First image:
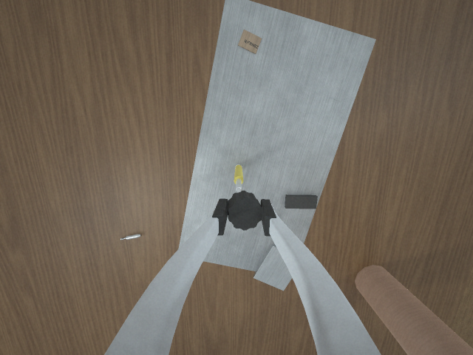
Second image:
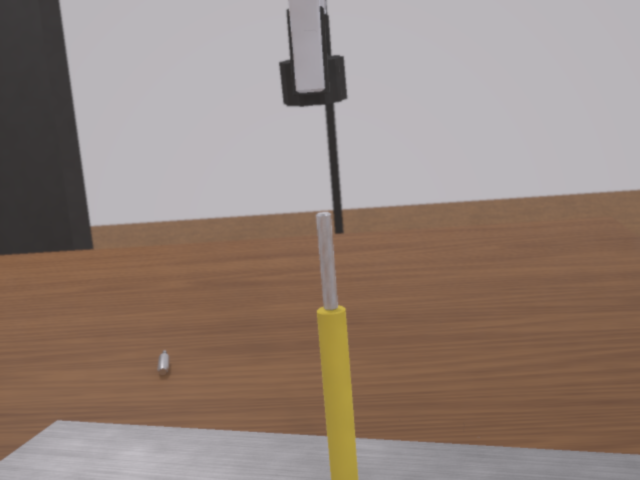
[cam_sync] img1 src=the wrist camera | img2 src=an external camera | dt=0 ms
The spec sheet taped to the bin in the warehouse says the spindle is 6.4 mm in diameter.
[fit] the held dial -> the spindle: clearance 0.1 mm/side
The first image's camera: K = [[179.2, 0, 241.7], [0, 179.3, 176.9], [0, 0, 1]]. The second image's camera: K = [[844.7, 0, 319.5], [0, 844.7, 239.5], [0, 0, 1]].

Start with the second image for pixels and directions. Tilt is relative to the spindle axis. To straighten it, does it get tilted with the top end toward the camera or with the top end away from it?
Top away
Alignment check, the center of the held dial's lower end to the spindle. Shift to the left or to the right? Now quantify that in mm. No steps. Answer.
Left, 0.5 mm
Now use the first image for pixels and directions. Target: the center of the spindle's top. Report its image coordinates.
[238, 189]
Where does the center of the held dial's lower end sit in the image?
[242, 205]
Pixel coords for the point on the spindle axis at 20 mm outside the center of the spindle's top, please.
[238, 195]
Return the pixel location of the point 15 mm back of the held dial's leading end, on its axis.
[245, 213]
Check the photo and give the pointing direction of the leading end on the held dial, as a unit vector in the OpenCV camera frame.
[-0.11, -0.23, 0.97]
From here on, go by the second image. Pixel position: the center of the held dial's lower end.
[315, 101]
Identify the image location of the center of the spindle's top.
[323, 213]
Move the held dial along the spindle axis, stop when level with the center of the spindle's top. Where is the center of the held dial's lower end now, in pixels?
[324, 214]
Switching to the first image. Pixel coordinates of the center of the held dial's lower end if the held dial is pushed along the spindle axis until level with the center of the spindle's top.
[241, 189]
